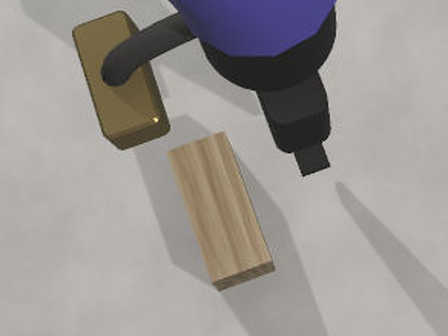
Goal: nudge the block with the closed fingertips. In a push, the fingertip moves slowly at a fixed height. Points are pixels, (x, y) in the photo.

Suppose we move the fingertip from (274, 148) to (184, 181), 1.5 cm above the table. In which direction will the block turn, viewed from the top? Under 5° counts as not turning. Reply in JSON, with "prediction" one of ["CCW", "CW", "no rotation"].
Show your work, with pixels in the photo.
In the photo, it goes mostly left.
The center of mass is at (221, 211).
The push's line passes above the center of mass.
Pushing left, above the center of mass, turns it counterclockwise.
Answer: {"prediction": "CCW"}
